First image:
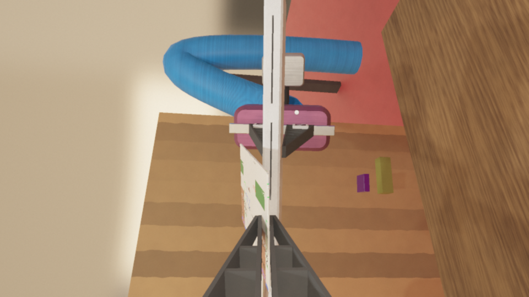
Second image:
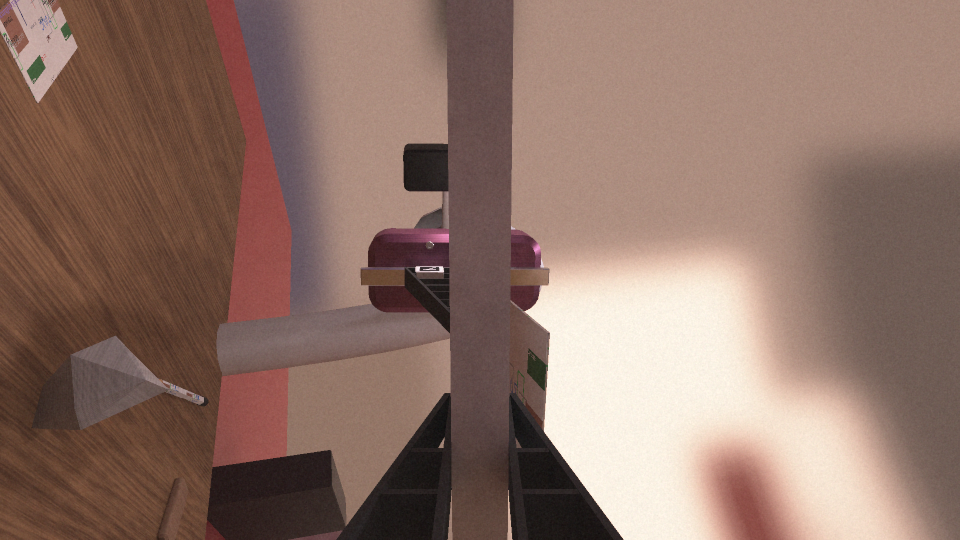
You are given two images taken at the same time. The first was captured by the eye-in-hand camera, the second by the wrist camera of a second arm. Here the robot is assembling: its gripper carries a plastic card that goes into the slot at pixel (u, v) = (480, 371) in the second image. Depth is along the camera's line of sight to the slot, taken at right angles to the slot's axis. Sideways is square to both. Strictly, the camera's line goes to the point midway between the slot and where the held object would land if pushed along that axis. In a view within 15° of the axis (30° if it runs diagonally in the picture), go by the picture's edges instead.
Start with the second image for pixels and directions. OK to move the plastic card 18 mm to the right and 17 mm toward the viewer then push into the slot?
Not yet. That move goes the wrong way. Swing the plastic card's tail end 17° to the right and 5° away from the viewer, pivoting on its tip. Move the plastic card 18 mm to the left and 17 mm toward the viewer. Then push it straight in.
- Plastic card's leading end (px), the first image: (241, 182)
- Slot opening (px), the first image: (270, 162)
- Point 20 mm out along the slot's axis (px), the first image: (268, 170)
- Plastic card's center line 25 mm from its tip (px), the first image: (247, 192)
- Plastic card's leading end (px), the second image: (544, 414)
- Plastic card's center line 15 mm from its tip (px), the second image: (526, 393)
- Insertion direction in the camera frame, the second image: [0.00, 0.20, -0.98]
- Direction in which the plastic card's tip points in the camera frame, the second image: [0.30, 0.24, -0.92]
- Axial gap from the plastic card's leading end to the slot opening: 1 mm
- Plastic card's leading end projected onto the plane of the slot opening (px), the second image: (544, 416)
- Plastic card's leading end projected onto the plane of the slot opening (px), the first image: (242, 181)
